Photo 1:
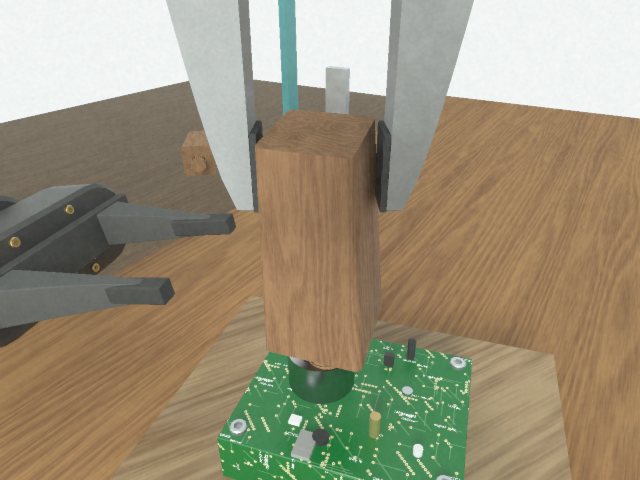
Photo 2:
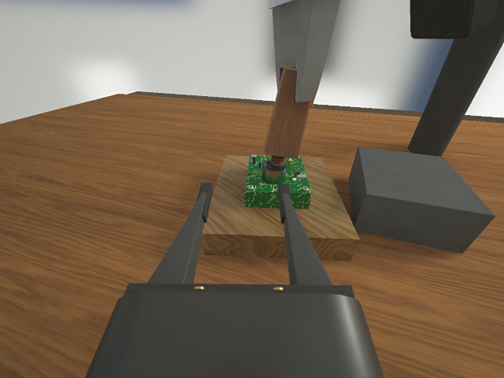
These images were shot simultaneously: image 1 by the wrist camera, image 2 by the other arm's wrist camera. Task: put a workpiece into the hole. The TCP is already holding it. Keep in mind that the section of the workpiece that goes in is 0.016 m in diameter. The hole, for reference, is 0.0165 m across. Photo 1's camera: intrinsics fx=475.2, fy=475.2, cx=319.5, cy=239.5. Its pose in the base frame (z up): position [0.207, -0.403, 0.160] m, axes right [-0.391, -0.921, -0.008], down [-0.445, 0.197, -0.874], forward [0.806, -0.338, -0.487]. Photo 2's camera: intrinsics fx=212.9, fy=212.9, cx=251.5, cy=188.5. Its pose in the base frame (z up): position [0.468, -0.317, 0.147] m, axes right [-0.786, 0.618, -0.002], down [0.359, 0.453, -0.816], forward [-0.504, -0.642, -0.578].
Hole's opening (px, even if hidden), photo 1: (321, 346)
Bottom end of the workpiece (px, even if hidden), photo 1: (327, 352)
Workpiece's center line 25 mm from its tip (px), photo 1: (325, 303)
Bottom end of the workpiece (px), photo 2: (277, 162)
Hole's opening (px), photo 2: (274, 165)
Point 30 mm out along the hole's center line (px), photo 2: (276, 137)
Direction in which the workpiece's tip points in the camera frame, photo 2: [-0.14, 0.81, 0.57]
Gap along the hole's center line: 1.2 mm
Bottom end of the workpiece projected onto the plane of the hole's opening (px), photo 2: (277, 163)
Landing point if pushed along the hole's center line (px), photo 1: (327, 355)
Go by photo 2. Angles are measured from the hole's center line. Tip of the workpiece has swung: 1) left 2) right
1
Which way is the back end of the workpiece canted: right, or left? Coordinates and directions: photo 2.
It's canted right.
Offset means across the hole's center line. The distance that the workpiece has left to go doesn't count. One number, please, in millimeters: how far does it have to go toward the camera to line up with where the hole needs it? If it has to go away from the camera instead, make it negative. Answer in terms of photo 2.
+3.8 mm
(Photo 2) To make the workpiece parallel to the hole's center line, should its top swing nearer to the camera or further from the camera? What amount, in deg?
1° nearer
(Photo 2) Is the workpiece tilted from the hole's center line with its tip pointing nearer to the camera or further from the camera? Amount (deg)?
1° nearer
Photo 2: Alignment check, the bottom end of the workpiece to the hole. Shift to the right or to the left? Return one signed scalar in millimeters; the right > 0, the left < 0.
-3.4
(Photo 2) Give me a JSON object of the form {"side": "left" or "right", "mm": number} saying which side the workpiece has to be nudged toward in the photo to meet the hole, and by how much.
{"side": "left", "mm": 3.4}
